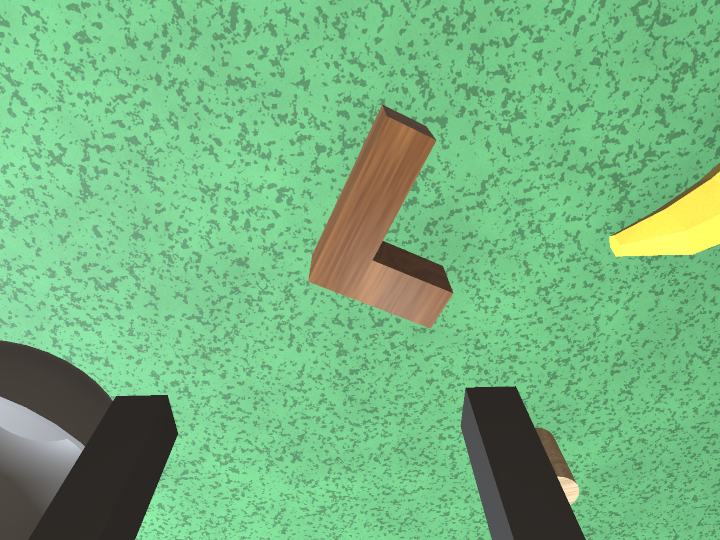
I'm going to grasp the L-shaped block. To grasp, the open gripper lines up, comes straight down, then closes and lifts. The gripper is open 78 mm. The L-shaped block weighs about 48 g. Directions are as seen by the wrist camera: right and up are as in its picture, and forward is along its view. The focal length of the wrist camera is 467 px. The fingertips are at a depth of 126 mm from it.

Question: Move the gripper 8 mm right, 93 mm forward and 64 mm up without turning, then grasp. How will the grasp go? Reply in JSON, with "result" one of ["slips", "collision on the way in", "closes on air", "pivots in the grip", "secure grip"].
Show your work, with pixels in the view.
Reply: Open fingertips: (269, 215) and (435, 212)
Their height above the table: 13 mm
Way in: clear.
The fingers overlap it by 15 mm from their tips.
Width at the pads: 29 mm
Once gripped, the pads press on it head-on.
Weight: about 48 g
Center of mass: (378, 232), 12 mm horizontally from the middle of where it's gripped
The pads can hold that.
Answer: {"result": "secure grip"}

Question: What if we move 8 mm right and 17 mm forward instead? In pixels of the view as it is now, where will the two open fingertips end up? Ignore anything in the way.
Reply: (222, 397) and (477, 390)

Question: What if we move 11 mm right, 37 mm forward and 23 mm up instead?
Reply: (246, 316) and (469, 311)

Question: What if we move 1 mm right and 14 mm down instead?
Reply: (176, 466) and (465, 458)

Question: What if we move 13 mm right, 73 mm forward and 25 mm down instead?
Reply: (272, 420) and (455, 415)

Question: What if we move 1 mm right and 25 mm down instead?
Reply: (177, 506) and (466, 498)

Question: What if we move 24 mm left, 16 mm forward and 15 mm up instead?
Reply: (116, 349) and (374, 343)

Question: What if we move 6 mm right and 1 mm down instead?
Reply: (196, 416) and (485, 408)

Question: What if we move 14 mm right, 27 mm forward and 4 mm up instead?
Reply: (247, 377) and (486, 371)
